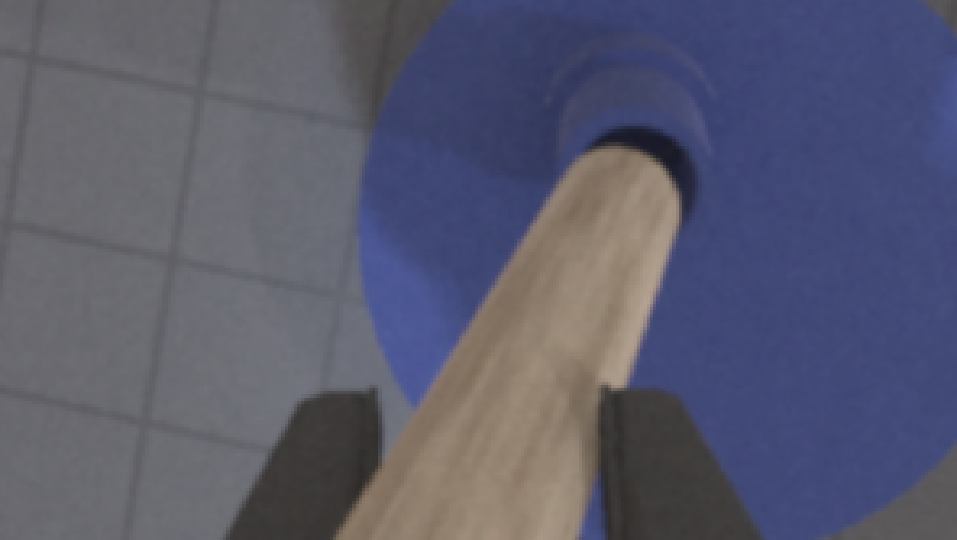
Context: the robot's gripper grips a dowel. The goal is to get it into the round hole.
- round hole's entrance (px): (635, 186)
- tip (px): (617, 207)
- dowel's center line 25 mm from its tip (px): (569, 309)
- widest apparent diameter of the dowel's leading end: 125 px
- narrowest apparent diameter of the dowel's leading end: 116 px
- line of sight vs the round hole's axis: 16 degrees
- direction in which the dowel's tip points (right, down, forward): [0.24, -0.10, 0.97]
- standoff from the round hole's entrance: 7.3 mm
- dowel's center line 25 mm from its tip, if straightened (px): (619, 308)
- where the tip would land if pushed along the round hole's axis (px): (617, 184)

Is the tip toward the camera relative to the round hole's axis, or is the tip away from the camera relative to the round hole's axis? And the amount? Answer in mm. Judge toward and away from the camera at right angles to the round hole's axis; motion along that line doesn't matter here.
0.2 mm toward

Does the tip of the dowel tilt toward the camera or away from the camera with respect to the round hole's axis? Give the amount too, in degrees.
0 degrees

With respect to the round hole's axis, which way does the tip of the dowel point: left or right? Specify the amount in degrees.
8 degrees right

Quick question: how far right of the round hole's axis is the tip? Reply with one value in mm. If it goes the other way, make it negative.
-1.7

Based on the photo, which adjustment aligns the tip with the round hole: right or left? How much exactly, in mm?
1.7 mm right
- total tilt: 8 degrees
